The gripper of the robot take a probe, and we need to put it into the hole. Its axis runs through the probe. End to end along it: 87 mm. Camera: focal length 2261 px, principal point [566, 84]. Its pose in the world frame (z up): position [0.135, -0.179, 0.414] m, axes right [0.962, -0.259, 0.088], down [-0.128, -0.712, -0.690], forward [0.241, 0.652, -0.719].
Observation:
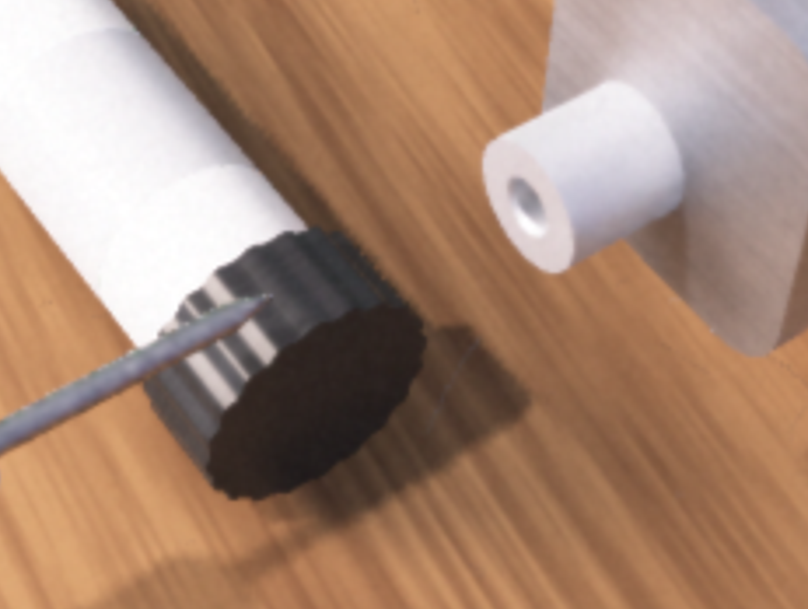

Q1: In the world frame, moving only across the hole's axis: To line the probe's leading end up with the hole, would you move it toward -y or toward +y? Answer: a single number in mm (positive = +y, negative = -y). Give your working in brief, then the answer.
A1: Move toward the bottom of the picture ≈ 3.6 mm, along [0.33, -0.77, -0.55]
Move away from the viewer ≈ -34.4 mm, along [-0.21, 0.50, -0.84]
y: 3.6 × -0.77 + -34.4 × 0.5 = -20.0 mm
Answer: -20.0
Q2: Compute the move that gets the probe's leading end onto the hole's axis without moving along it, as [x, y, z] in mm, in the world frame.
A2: [8.5, -20.1, 26.8]
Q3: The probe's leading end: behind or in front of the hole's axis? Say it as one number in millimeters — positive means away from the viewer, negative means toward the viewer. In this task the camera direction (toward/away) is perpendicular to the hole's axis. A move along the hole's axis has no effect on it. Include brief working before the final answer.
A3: Leading end at [271, 295], hole at [527, 206]
Gap along the axis ≈ 11.9 mm
Pushed straight in, it lands at [373, 242]
Its miss has a component of 152.6 px away from the viewer
Scale that way ≈ 4.43 px/mm
Offset = 152.6 / 4.43 = 34.4 mm
Answer: 34.4
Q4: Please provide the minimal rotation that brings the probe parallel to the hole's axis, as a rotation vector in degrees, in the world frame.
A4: [0, 0, 0]
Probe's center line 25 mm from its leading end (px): [40, 417]
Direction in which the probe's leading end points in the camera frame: [0.78, -0.40, 0.48]
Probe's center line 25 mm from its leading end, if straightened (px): [39, 416]
